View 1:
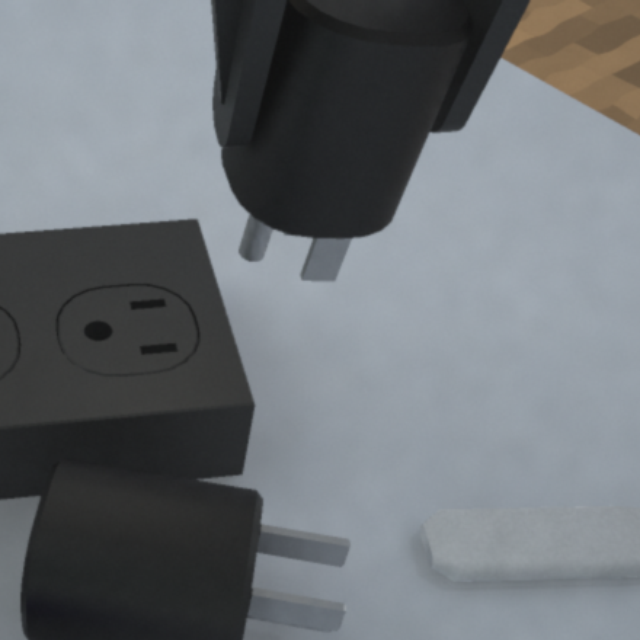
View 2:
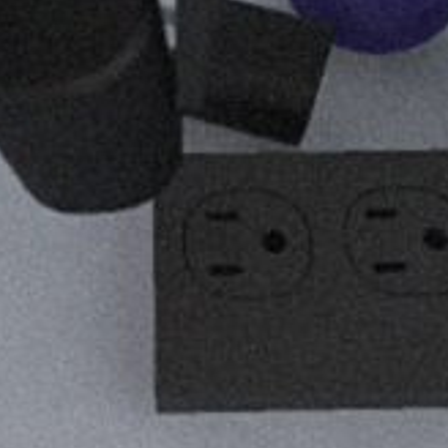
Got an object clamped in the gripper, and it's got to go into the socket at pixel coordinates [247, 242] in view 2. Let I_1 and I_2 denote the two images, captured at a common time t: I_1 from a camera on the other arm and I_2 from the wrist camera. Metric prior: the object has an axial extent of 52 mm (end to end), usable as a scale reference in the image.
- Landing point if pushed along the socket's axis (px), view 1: [266, 336]
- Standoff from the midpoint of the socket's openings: 20.5 mm
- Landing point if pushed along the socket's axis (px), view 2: [124, 220]
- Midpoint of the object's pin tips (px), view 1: [281, 256]
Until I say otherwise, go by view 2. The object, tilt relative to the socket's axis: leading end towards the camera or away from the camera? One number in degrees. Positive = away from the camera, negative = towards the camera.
1
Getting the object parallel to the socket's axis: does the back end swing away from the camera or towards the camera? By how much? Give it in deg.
1 degree away
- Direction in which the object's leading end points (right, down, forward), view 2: [0.13, 0.43, 0.89]
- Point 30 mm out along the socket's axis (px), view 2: [264, 177]
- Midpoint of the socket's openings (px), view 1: [127, 328]
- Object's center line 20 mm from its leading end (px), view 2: [96, 123]
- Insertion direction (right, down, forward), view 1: [-0.02, 0.65, 0.76]
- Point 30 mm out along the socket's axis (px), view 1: [133, 205]
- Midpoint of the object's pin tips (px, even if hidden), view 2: [118, 177]
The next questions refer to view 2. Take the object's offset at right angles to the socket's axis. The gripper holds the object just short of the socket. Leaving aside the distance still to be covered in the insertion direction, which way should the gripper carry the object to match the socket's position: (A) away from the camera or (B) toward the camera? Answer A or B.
B
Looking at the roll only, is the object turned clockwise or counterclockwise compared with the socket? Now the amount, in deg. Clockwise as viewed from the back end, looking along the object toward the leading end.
0 degrees
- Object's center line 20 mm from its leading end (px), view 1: [312, 163]
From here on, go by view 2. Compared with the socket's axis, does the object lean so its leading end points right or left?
Right
